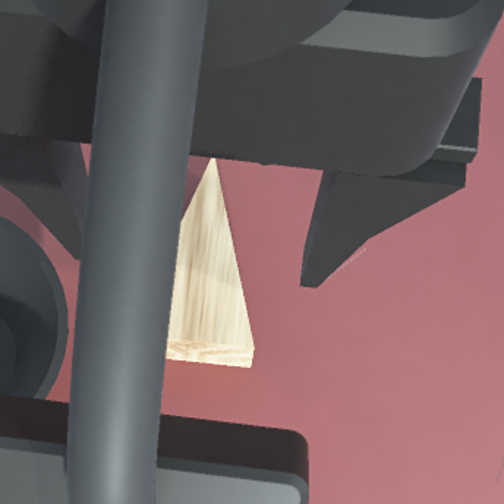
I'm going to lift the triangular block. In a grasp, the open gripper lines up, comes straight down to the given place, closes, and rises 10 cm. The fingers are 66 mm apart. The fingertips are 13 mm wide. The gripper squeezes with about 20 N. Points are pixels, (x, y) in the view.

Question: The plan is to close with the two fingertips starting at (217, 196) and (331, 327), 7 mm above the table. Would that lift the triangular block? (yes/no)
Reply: no
